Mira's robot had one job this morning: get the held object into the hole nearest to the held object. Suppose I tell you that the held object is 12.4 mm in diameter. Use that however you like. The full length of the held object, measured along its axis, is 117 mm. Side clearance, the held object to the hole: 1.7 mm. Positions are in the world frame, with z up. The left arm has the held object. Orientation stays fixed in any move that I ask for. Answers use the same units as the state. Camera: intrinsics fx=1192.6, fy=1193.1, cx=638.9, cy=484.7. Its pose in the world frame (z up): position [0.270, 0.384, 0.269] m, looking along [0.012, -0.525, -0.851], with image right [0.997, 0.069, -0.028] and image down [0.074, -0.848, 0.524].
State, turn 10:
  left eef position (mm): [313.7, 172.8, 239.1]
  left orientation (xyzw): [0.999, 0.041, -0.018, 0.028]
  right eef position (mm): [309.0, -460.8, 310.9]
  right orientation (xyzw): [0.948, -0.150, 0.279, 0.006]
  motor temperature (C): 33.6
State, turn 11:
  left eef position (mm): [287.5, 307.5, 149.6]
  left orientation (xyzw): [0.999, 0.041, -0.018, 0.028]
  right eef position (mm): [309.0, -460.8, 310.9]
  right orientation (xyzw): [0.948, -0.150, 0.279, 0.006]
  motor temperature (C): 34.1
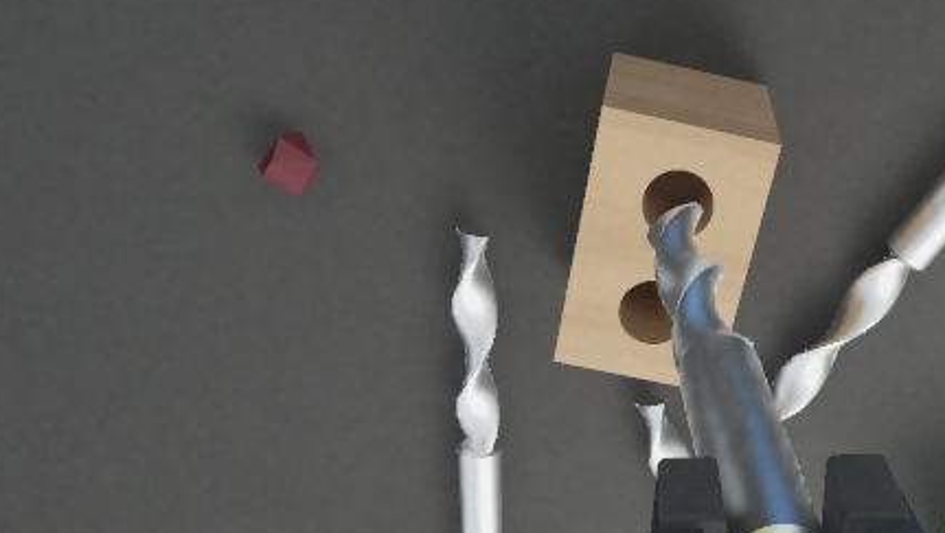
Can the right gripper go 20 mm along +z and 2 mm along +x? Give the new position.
[311.0, -460.8, 330.9]
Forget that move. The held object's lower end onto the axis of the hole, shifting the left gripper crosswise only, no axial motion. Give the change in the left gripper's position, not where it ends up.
[1.1, -5.5, 0.0]
